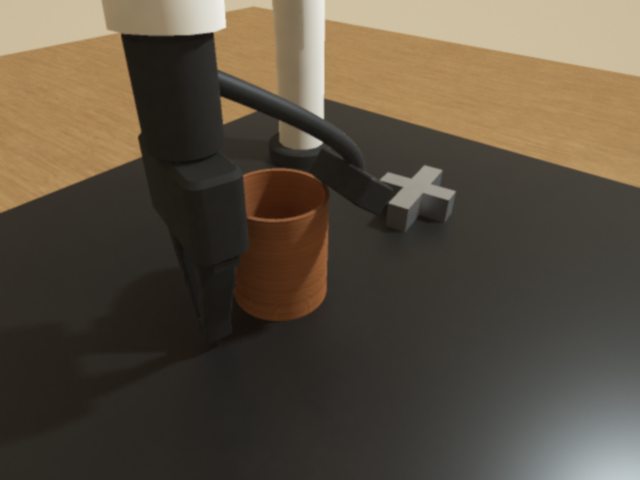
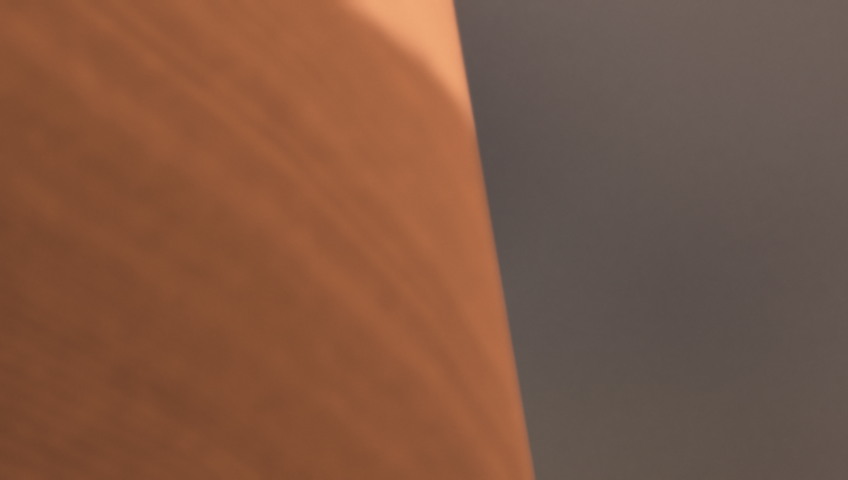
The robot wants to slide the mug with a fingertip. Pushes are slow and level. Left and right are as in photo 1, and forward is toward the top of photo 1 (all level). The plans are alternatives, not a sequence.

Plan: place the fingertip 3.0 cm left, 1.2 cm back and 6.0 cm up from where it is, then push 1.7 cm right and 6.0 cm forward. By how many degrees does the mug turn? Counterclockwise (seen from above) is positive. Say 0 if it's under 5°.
-18

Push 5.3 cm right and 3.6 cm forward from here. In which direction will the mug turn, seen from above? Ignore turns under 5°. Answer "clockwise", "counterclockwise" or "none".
counterclockwise

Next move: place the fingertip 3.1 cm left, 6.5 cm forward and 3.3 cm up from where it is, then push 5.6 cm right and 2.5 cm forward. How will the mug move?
It slides, and turns clockwise by about 25° (seen from above).
